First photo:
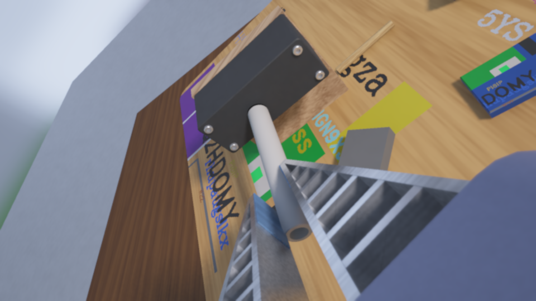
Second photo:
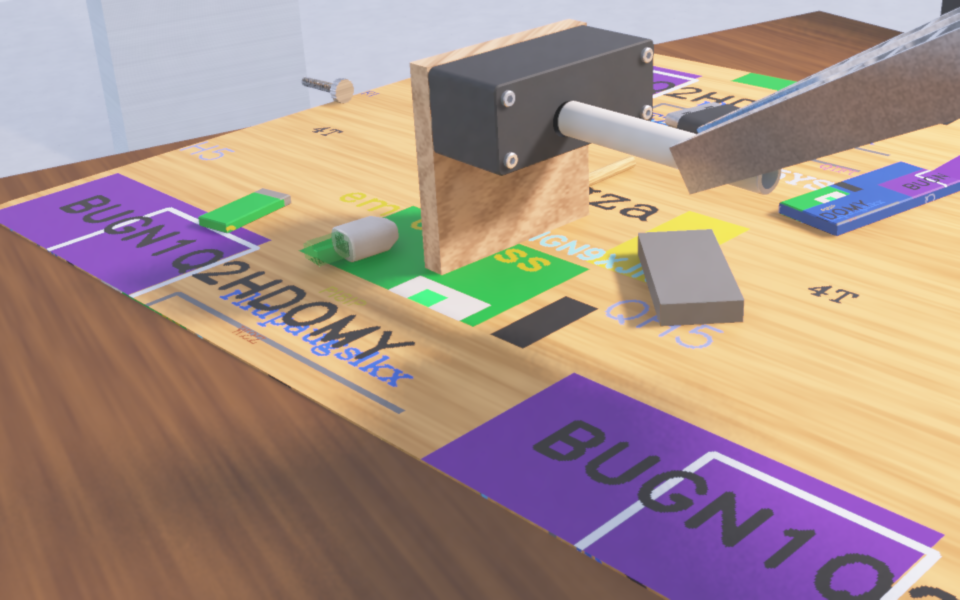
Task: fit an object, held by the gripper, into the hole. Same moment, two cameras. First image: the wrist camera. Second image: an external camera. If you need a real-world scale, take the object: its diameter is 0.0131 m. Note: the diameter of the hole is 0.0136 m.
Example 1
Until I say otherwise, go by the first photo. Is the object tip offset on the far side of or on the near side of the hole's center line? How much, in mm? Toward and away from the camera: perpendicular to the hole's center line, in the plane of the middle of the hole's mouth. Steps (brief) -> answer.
The first photo: tip at [258, 113], hole at [257, 112]
The second photo: tip at [570, 118], hole at [565, 119]
Let g be the gap along the axis, d the offset away from the first photo's camera, and s the offset to the right in the first photo
s ≈ 0.1 mm
In the first photo it looks 0.8 mm out along the axis: 0.6 g + 0.8 d = 0.8
In the second photo it looks -0.7 mm across the axis (down is positive): 1.0 d + 0.02 s = -0.7
Solving: g = 2.3 mm, d = -0.7 mm
Final answer: near side, 0.7 mm
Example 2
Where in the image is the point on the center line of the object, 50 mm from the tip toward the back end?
[277, 168]
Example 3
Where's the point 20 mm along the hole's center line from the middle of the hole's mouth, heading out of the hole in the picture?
[264, 132]
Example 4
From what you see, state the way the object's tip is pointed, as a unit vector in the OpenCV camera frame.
[-0.22, -0.65, 0.72]
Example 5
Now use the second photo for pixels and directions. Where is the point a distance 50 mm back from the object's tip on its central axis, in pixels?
[672, 147]
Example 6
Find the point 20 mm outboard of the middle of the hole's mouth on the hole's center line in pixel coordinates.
[604, 130]
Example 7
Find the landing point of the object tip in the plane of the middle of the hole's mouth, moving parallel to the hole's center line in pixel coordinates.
[566, 117]
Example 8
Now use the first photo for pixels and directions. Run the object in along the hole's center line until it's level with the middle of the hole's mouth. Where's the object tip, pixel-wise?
[257, 111]
